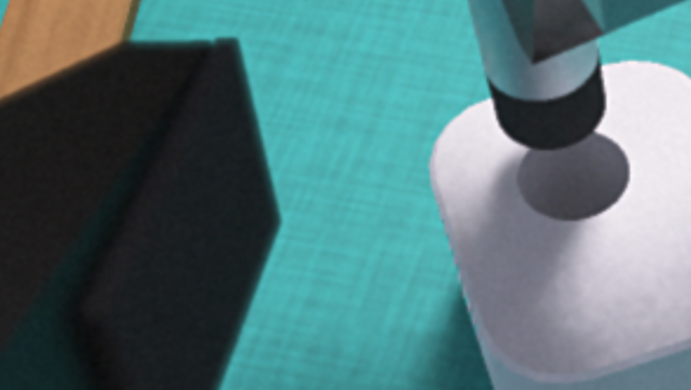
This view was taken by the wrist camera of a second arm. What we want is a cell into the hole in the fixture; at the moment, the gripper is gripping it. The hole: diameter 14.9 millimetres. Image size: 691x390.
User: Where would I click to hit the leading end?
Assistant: (551, 107)

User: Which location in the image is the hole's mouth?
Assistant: (573, 174)

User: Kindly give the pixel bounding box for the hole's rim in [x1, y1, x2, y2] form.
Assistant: [517, 129, 630, 220]

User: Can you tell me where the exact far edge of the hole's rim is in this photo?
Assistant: (565, 130)

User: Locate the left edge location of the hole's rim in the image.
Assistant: (517, 183)

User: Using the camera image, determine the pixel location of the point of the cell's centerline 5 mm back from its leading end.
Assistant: (546, 83)

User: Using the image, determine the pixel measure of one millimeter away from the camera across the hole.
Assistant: 6.1

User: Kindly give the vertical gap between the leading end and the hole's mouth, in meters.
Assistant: 0.0093

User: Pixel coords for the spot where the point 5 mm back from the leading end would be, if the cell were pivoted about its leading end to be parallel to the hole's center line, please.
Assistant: (546, 82)

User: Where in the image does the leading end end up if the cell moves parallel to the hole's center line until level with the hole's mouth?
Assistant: (559, 150)

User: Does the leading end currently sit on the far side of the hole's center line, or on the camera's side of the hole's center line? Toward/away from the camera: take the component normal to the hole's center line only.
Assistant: Far side

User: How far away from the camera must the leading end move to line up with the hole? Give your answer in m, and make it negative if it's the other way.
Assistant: -0.0042

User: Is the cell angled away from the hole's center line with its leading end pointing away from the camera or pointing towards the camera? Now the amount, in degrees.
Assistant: 0°

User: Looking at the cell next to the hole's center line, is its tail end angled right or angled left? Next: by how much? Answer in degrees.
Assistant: 1° left

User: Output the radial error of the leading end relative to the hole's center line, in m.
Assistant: 0.0044
